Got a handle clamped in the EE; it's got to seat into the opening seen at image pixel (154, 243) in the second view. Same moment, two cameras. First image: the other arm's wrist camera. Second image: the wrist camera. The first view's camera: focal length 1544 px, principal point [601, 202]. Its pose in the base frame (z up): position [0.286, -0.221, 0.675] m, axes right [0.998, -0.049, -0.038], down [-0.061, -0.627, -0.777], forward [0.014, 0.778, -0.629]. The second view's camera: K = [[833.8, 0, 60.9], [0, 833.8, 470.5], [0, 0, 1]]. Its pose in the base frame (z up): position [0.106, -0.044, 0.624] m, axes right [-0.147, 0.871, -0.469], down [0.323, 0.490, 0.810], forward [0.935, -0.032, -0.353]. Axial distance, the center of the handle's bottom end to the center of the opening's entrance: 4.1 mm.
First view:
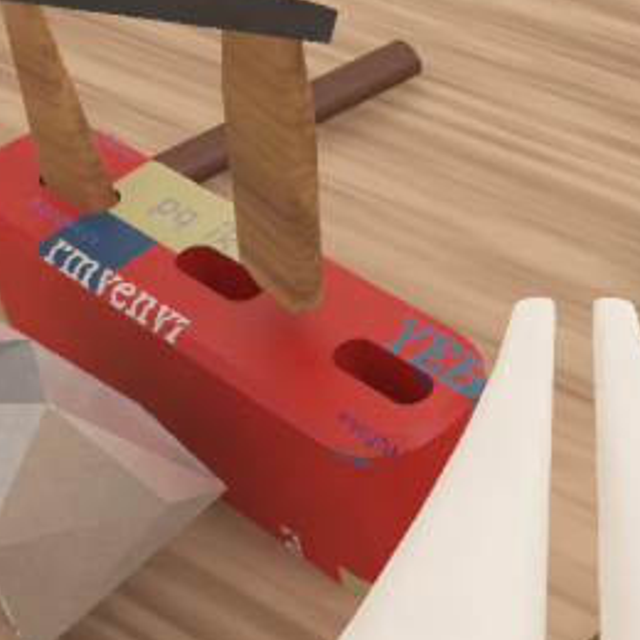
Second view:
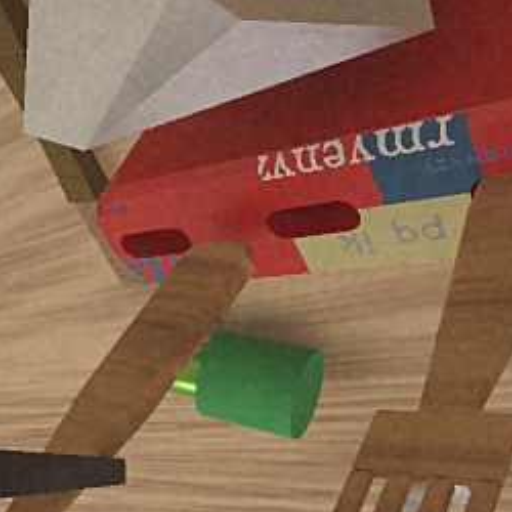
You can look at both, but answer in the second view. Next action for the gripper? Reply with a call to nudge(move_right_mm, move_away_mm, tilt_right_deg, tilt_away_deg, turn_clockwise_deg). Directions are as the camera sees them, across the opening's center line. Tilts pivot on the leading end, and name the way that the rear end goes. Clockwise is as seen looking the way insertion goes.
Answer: nudge(-13.6, 16.3, 6, -8, -4)
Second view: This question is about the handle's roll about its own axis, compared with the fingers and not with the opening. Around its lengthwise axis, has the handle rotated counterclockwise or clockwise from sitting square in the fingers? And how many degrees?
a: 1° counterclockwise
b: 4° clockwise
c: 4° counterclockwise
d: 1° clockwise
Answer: b
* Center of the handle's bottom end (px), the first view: [282, 292]
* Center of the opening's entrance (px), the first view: [382, 370]
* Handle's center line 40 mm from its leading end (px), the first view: [267, 99]
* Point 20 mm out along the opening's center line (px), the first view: [364, 270]
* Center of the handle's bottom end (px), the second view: [230, 246]
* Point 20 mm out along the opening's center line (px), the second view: [113, 313]
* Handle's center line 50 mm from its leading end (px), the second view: [81, 446]
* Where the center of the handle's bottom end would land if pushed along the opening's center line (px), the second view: [238, 231]
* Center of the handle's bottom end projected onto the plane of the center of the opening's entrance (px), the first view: [286, 312]
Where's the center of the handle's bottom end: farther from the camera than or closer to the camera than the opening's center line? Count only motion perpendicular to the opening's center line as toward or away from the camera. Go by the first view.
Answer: Farther
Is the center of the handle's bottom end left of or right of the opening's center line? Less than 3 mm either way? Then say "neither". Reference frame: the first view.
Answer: Left
